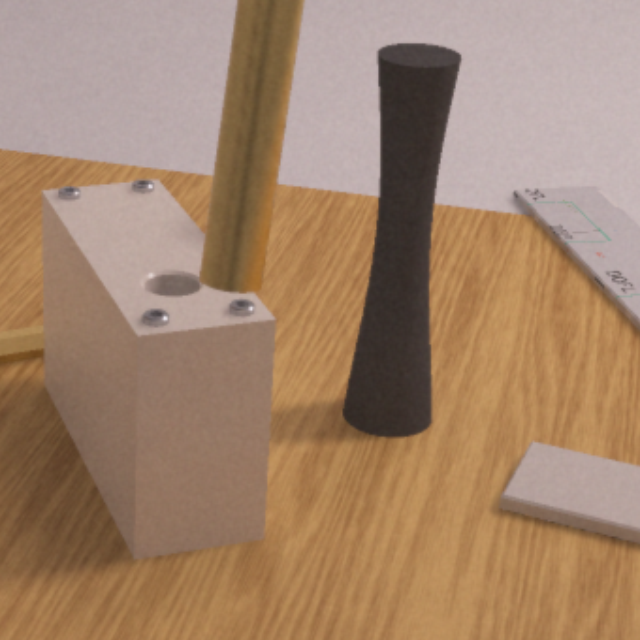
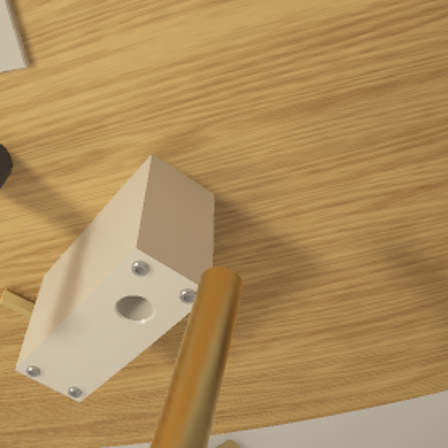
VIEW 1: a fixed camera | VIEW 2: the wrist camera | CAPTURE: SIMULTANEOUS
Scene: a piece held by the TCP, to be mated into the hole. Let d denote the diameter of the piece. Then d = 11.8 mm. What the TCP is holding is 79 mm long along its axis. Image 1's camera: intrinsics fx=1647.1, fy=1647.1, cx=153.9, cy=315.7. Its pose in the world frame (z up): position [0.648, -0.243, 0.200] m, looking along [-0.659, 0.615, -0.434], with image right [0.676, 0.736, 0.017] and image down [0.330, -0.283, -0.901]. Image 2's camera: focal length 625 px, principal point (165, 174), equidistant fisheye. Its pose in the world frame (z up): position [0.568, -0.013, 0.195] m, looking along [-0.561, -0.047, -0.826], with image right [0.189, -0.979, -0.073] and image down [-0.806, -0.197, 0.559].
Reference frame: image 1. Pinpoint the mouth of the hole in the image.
(172, 283)

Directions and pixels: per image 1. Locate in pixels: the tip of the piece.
(230, 282)

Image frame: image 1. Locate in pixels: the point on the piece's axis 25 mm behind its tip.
(249, 152)

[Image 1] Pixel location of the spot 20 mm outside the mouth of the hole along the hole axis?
(174, 196)

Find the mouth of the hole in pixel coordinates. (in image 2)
(135, 309)

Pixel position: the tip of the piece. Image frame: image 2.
(221, 283)

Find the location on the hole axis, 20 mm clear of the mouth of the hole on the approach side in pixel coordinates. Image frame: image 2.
(128, 356)

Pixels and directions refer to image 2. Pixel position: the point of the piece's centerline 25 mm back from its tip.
(204, 351)

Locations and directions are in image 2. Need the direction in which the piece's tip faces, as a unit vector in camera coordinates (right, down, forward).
[0.23, -0.53, 0.81]

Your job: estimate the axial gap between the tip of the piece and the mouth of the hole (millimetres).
18.8

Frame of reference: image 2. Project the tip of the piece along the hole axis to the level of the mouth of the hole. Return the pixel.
(221, 238)

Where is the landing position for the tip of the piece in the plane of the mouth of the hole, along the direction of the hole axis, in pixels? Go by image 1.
(226, 371)

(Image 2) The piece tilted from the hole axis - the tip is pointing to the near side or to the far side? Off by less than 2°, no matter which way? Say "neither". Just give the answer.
neither

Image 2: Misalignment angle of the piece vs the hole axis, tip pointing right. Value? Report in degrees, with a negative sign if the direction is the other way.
9

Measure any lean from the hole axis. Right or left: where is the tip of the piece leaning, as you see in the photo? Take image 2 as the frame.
right

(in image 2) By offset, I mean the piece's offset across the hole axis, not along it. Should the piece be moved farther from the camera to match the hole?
Yes

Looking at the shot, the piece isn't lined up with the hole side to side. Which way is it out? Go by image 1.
Right

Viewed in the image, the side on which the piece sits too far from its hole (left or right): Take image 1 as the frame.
Right
